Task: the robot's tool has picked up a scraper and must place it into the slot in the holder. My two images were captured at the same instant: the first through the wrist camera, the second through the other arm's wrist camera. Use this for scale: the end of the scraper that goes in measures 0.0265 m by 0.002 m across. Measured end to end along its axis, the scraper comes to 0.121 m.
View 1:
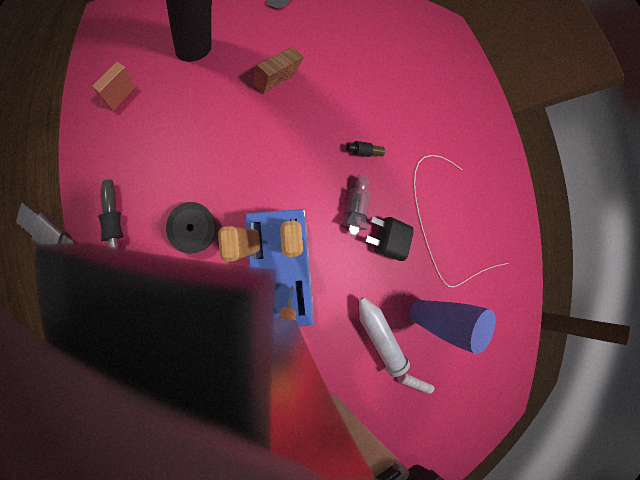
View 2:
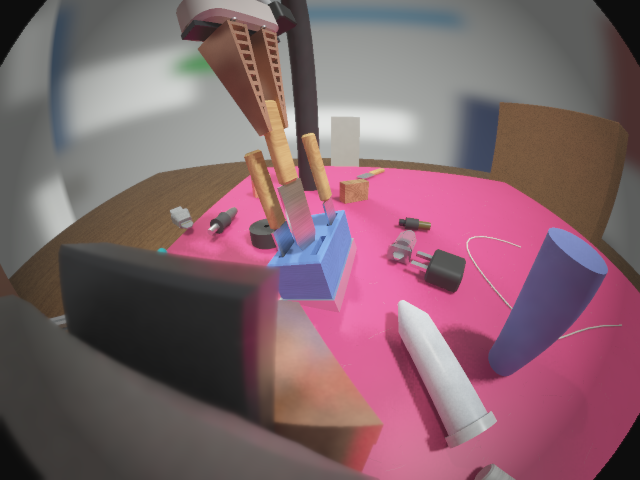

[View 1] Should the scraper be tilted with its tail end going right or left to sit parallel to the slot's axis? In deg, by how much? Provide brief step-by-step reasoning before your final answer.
Tip at (289, 300)
50 mm back along its center line: (287, 317)
If it were straight, that would be at (287, 320)
The difference has a component of 0.0 px right
At about 1.59 px/mm, that's 0.0 / 1.59 = 0.0 mm
Its tail end leans asin(0.0 / 50) = 0° that way
=> 0 degrees
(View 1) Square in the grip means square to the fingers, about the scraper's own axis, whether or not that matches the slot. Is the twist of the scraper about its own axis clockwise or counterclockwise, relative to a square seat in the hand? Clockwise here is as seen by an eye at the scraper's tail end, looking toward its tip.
clockwise
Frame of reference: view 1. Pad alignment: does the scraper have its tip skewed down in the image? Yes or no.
yes
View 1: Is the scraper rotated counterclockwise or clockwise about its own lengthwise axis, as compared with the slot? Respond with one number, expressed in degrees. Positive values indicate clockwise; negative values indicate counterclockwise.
15
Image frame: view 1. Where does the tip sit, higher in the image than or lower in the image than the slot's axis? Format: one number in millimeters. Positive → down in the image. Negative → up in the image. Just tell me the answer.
1.2
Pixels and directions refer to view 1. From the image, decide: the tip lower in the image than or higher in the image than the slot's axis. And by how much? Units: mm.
lower, 1.2 mm
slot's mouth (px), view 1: (300, 298)
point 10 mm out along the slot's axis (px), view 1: (300, 301)
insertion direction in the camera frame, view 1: [-0.08, -0.02, 1.00]
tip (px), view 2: (308, 245)
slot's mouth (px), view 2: (318, 244)
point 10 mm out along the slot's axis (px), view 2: (315, 234)
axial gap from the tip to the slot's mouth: 0.5 mm
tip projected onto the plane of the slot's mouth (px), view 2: (308, 246)
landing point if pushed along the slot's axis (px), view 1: (289, 299)
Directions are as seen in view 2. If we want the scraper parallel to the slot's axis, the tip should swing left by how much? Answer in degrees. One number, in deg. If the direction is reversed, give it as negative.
-1
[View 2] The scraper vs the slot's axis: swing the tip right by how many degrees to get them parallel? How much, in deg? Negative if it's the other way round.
1
